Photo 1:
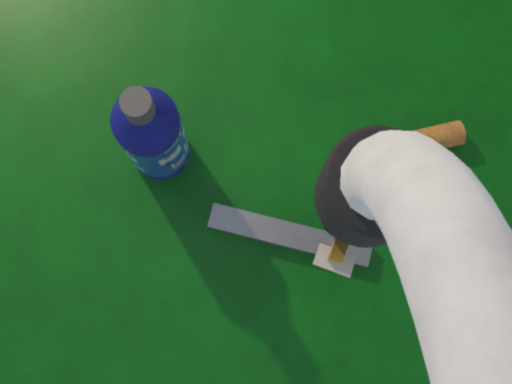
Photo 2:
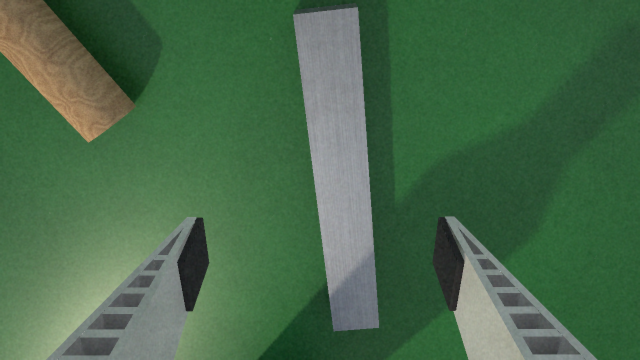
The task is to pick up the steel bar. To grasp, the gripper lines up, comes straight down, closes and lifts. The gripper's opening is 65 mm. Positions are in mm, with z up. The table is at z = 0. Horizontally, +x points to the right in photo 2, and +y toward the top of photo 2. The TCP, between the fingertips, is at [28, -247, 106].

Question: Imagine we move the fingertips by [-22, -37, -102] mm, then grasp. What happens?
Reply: A finger hits the steel bar on the way in.
